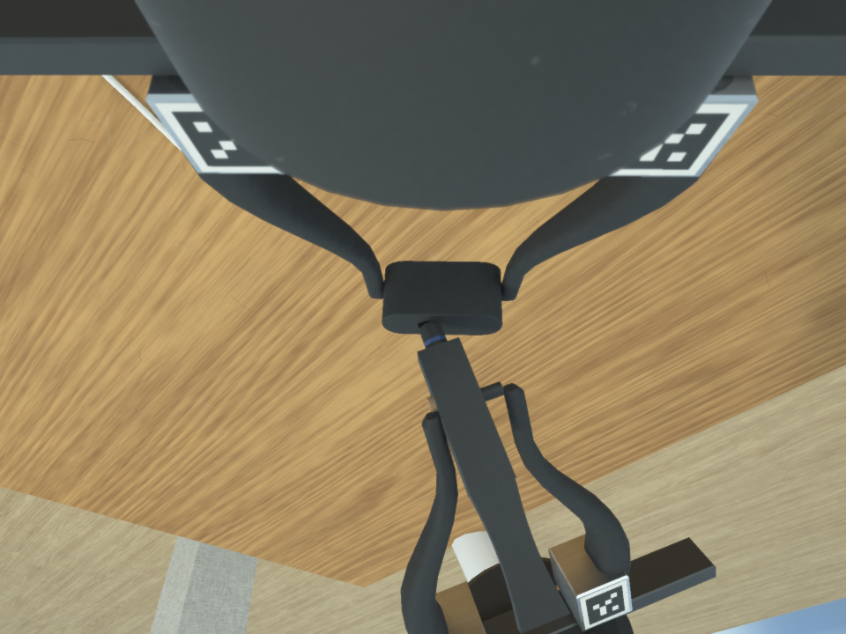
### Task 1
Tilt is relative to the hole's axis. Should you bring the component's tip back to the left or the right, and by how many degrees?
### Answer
The right, 21°
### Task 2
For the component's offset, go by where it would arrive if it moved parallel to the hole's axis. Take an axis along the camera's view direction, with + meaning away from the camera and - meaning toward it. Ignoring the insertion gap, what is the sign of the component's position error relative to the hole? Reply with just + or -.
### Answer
-
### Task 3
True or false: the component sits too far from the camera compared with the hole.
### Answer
False
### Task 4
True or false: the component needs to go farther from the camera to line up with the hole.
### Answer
True
